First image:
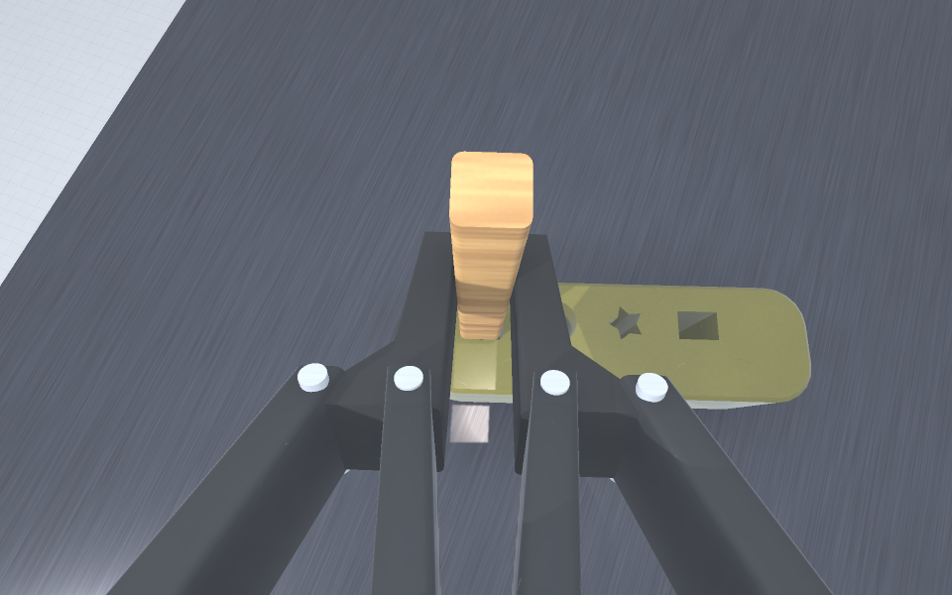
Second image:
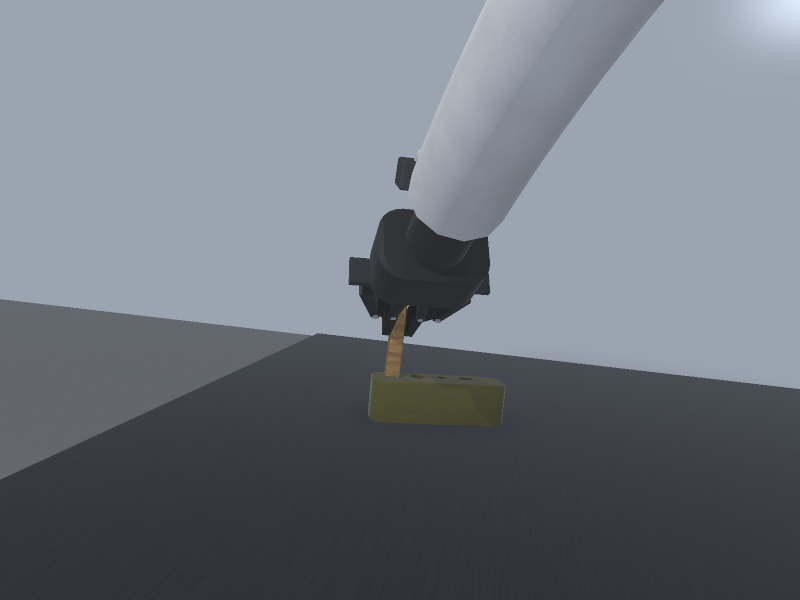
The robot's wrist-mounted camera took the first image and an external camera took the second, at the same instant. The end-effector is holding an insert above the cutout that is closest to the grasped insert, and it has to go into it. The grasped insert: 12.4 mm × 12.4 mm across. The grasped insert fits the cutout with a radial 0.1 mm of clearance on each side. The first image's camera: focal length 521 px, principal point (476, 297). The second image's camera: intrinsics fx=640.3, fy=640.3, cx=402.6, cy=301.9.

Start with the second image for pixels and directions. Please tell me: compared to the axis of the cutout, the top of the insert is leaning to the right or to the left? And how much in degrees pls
Right, 1°
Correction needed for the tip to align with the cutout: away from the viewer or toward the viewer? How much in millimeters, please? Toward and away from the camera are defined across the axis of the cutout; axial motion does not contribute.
0 mm
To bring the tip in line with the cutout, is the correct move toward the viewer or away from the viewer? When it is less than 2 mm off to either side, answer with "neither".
neither
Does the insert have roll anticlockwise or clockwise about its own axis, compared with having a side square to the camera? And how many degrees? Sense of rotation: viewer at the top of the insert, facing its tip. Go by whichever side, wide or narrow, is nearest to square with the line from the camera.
Unclear from this view: probably between 5° anticlockwise and 39° anticlockwise. A closer look or another angle would help.
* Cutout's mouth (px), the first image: (483, 319)
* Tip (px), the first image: (480, 319)
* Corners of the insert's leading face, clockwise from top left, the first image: (461, 300), (500, 301), (499, 339), (460, 338)
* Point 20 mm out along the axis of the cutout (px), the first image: (483, 303)
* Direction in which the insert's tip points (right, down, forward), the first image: [-0.01, 0.26, 0.96]
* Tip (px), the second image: (392, 374)
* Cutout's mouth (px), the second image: (393, 375)
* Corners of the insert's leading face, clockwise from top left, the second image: (384, 372), (397, 373), (400, 377), (386, 376)
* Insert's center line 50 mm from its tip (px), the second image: (397, 319)
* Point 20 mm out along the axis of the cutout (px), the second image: (394, 353)
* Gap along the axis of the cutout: 0 mm
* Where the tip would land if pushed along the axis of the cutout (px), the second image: (392, 375)
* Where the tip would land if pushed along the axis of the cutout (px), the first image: (480, 320)
